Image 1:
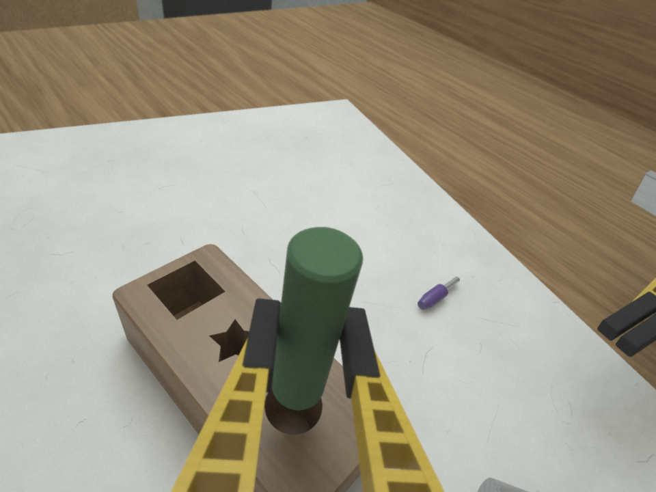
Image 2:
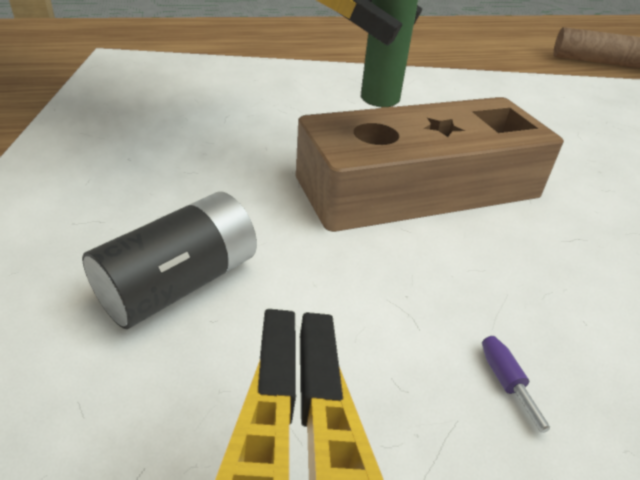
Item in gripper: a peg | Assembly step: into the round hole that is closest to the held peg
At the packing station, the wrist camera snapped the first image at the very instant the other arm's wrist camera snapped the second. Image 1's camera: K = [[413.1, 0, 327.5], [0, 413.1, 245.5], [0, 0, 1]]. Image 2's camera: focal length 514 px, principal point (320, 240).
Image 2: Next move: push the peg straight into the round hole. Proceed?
Yes. It's lined up and straight, so guide it straight in.
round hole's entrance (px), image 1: (293, 404)
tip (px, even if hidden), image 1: (298, 385)
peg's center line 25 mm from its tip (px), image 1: (305, 350)
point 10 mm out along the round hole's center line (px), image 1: (296, 393)
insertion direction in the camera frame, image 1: [-0.15, 0.71, 0.69]
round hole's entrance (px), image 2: (376, 133)
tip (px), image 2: (379, 99)
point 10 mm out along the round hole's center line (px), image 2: (379, 115)
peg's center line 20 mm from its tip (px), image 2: (386, 59)
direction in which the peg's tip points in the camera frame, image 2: [-0.07, 0.77, 0.64]
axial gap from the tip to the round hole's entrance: 18 mm
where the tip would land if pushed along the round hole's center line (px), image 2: (374, 133)
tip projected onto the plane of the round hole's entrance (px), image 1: (293, 406)
